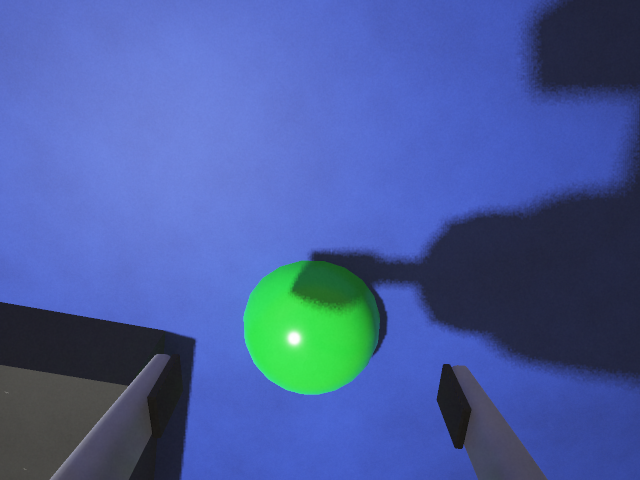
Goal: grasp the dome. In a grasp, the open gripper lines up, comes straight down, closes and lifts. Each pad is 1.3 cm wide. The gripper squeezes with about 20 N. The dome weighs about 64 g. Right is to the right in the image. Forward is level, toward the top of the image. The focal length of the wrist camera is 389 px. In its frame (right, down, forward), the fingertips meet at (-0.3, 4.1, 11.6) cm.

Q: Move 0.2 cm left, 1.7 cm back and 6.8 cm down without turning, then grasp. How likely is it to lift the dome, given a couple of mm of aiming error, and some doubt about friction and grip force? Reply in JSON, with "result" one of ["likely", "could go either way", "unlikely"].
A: {"result": "unlikely"}
